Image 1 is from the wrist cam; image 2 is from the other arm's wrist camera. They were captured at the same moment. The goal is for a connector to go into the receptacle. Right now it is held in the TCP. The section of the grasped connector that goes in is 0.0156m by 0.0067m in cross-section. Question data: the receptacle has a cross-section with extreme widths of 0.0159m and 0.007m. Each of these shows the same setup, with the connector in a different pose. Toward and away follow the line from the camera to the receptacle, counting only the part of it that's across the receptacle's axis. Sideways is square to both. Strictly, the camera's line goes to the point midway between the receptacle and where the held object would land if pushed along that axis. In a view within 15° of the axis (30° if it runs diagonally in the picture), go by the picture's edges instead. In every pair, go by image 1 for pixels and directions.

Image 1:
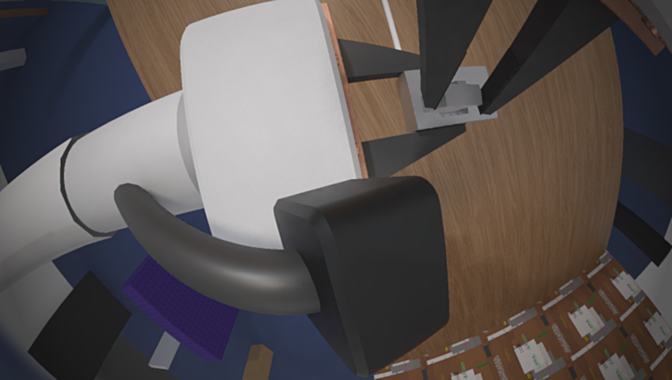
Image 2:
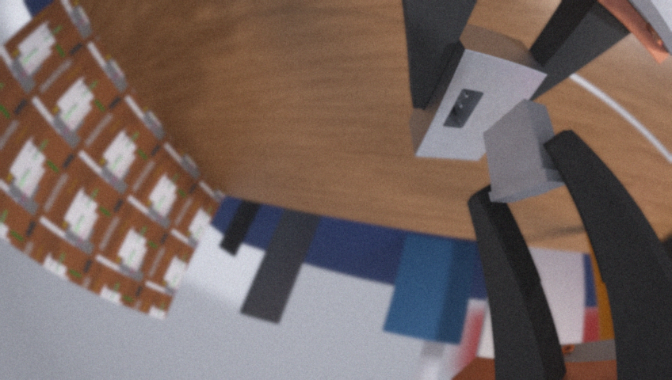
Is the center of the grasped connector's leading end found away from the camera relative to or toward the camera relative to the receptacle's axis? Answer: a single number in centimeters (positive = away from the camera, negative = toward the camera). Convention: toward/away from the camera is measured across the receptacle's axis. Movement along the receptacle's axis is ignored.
-1.5

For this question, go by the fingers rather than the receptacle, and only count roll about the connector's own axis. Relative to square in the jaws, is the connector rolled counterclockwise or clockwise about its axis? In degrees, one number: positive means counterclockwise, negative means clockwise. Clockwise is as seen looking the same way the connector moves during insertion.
11
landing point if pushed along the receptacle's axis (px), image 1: (423, 110)

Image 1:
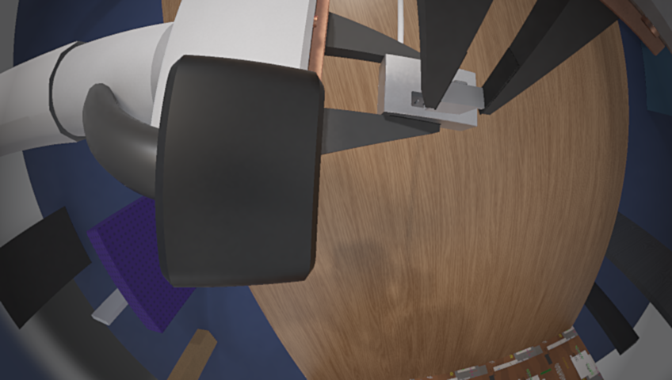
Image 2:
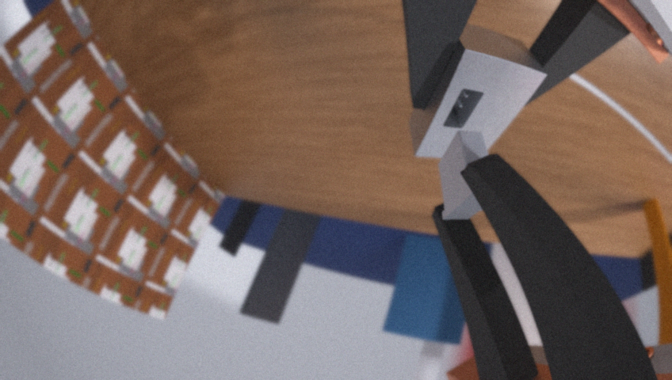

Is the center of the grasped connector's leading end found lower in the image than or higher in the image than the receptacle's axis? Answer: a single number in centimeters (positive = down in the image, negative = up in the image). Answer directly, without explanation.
0.5

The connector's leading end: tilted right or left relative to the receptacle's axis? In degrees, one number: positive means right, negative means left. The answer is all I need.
-2

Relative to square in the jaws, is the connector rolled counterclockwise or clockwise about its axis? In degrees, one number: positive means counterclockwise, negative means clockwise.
0
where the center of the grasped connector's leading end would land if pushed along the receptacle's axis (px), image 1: (428, 112)
